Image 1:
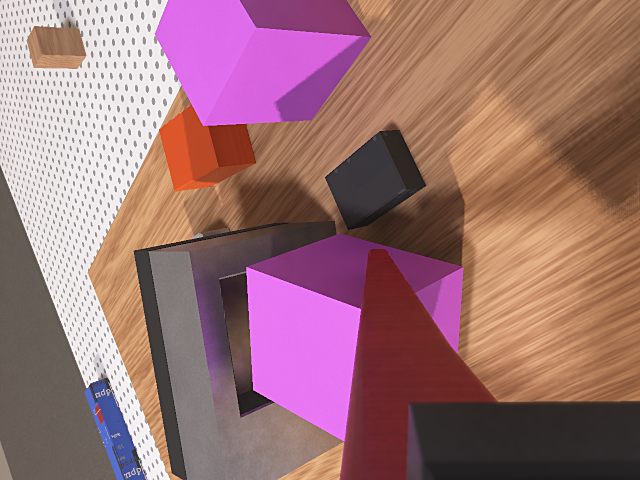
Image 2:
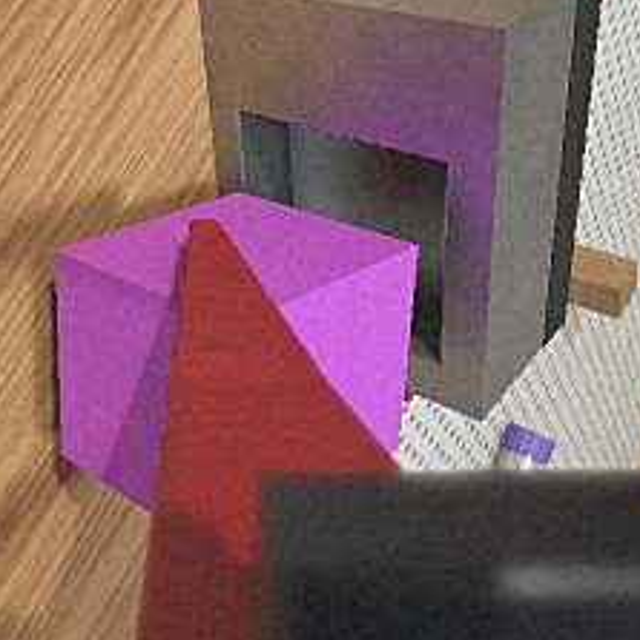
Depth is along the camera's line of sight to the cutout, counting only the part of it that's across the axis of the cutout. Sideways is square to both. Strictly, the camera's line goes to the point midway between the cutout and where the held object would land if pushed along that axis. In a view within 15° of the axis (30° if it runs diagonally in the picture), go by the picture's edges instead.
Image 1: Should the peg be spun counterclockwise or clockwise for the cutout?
Clockwise
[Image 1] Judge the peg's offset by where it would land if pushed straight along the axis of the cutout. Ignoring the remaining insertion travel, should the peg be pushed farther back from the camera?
Yes.
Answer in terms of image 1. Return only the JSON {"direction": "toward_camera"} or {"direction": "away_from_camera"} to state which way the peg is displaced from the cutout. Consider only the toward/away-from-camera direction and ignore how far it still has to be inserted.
{"direction": "toward_camera"}
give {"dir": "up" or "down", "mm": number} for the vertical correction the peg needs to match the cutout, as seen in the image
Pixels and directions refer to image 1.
{"dir": "down", "mm": 7}
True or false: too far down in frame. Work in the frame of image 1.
False
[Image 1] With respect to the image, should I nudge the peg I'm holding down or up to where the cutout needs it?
down
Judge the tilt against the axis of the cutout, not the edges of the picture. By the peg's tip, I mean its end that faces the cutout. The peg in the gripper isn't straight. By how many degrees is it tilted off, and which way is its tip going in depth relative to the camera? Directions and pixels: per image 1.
9°, tip toward the camera
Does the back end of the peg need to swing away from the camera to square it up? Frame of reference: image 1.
No
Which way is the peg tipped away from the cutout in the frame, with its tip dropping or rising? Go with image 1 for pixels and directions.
rising
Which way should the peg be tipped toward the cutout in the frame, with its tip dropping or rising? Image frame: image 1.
dropping
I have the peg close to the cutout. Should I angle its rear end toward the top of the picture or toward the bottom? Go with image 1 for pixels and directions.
Top
